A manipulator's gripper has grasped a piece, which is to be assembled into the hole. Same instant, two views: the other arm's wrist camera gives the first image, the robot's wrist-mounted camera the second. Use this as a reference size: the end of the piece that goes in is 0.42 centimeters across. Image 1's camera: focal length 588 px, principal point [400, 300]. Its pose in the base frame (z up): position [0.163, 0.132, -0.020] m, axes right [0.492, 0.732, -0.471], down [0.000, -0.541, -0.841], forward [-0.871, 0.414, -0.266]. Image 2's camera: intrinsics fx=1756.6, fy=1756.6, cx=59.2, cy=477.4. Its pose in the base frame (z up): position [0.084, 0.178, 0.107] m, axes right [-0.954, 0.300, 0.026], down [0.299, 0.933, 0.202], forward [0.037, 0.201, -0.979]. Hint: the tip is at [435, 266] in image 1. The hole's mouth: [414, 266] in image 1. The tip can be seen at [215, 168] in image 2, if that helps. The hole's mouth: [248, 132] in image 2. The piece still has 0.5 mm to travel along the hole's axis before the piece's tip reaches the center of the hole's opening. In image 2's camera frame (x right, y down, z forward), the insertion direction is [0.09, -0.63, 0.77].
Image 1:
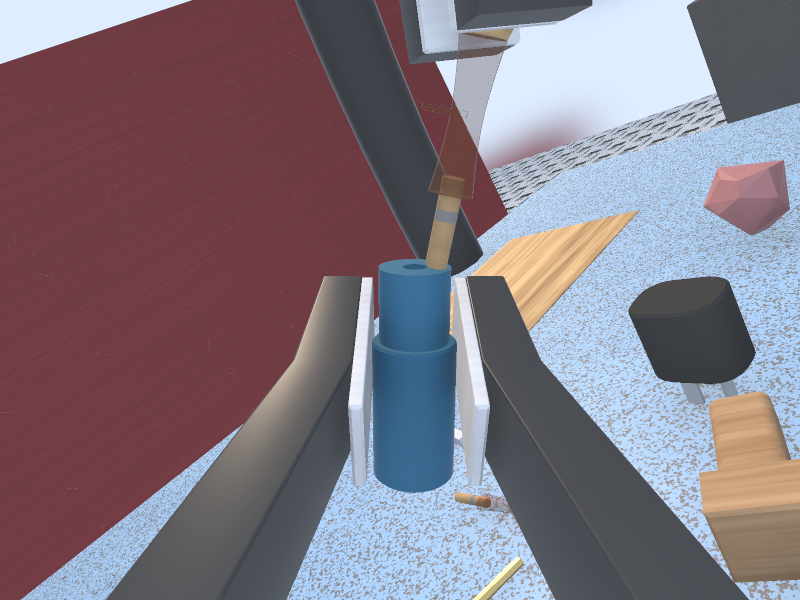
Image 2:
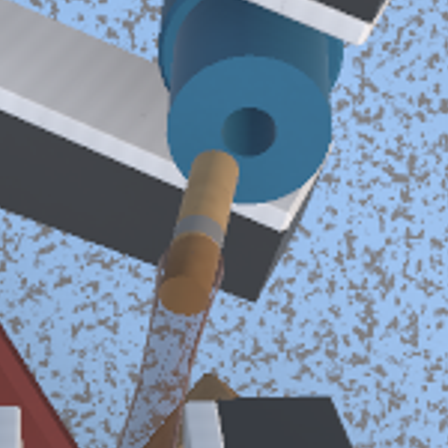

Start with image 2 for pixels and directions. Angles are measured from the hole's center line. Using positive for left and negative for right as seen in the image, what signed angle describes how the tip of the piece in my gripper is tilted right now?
-7°

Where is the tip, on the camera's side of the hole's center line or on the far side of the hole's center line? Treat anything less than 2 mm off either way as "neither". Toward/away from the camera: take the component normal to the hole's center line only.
far side

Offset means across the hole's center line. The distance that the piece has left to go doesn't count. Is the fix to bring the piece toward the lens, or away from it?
Toward the lens, 3.3 mm.

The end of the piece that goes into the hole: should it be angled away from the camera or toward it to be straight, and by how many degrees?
Away from the camera, 8°

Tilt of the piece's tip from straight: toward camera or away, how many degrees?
Toward, 8°
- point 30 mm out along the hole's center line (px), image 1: [416, 103]
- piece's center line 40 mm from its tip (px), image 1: [482, 41]
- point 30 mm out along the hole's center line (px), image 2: [245, 328]
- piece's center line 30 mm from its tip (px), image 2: [155, 409]
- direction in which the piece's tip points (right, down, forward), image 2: [0.21, -0.72, 0.66]
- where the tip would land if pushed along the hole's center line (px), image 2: [215, 165]
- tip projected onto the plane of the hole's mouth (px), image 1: [435, 268]

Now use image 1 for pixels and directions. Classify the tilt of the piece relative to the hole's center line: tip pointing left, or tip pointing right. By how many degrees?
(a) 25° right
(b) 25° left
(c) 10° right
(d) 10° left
d
